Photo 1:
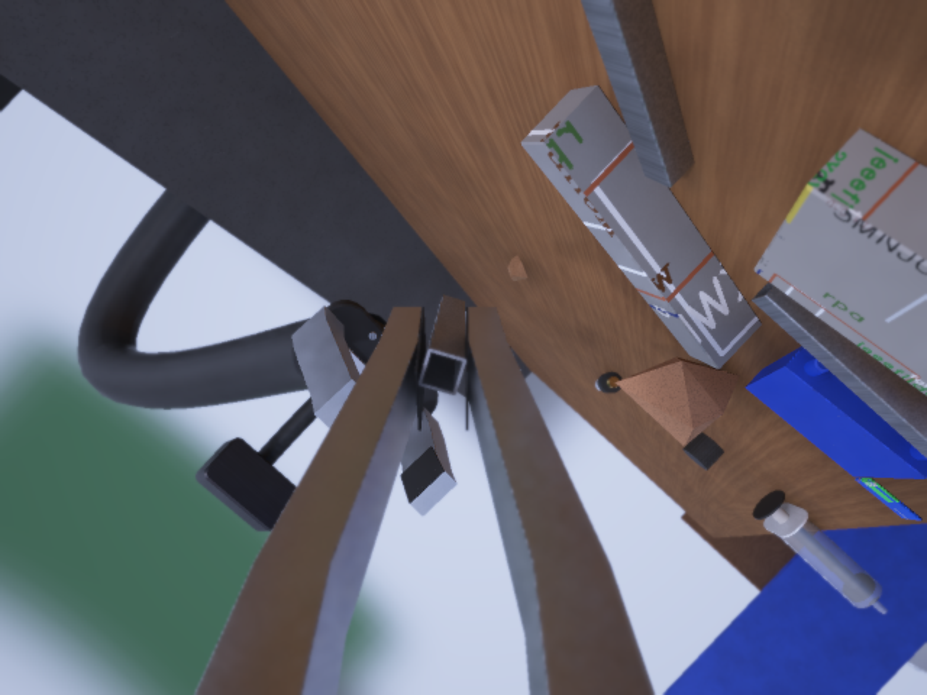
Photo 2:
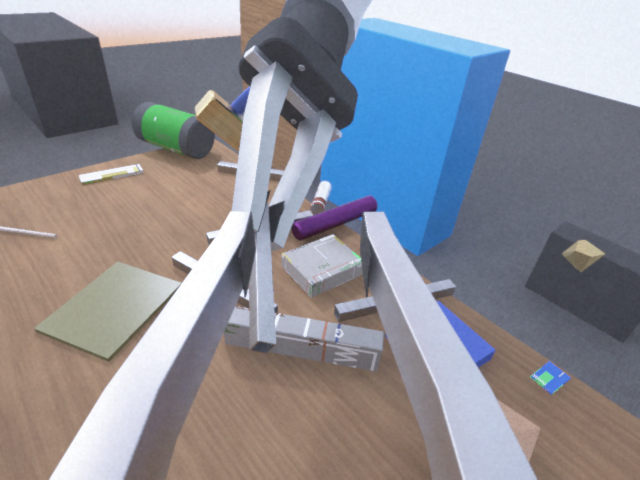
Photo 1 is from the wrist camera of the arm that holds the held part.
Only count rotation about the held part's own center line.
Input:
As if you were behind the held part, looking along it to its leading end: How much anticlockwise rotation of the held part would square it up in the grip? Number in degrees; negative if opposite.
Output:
16.8
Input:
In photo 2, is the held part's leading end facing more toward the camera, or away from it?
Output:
toward
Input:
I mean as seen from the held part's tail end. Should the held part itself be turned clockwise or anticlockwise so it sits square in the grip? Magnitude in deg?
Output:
16.8 degrees anticlockwise
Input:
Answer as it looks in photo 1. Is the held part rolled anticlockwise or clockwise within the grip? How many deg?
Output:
16.8 degrees clockwise
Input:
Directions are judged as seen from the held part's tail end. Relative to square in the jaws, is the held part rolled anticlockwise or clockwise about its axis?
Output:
clockwise
